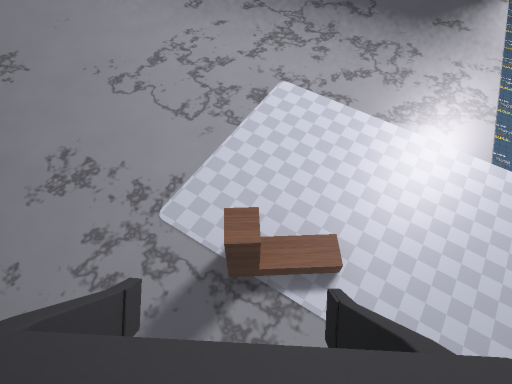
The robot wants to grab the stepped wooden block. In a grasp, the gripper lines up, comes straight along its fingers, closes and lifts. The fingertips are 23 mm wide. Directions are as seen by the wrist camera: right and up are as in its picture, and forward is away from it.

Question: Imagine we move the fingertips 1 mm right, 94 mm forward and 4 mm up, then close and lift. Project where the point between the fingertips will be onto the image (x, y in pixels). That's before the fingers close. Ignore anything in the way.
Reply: (243, 257)

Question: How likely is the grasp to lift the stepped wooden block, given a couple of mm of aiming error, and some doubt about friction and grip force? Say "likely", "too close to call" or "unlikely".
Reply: too close to call

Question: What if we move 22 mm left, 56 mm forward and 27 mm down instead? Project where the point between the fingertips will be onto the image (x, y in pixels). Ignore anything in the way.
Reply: (204, 320)

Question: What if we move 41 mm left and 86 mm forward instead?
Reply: (183, 265)
